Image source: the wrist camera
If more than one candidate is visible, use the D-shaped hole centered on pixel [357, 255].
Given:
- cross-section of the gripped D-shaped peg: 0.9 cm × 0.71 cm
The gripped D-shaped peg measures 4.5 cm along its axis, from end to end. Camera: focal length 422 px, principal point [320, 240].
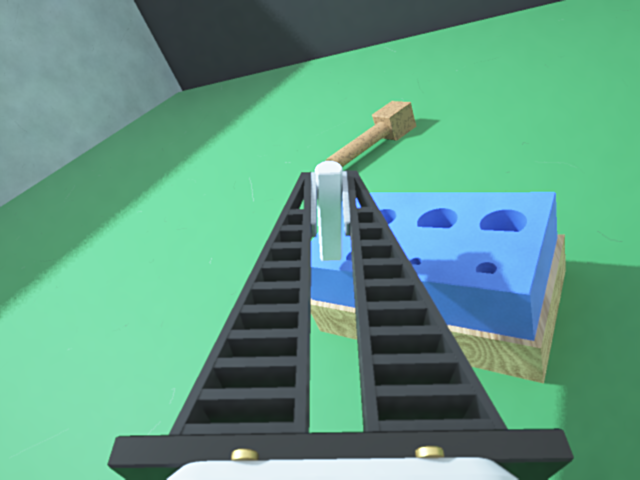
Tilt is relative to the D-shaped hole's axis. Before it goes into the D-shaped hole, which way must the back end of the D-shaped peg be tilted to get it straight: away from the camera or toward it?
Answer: The back end must be tilted 14° away from the camera.
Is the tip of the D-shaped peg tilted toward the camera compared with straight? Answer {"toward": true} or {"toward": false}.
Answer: {"toward": false}
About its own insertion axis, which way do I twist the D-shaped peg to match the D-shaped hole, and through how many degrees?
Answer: Clockwise, through 29 degrees.
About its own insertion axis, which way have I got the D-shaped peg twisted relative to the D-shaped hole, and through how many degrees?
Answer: Counterclockwise, through 29 degrees.
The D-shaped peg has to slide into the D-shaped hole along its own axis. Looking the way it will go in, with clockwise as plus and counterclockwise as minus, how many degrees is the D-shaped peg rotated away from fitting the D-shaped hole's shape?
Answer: -29°
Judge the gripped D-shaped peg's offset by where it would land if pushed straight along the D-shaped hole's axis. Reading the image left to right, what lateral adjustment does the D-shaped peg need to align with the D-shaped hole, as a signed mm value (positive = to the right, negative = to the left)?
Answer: +10.1 mm
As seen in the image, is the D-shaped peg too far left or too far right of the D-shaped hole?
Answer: Too far left
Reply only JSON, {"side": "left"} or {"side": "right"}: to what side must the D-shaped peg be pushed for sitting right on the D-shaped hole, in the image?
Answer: {"side": "right"}
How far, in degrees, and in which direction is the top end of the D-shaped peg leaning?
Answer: 15° to the right
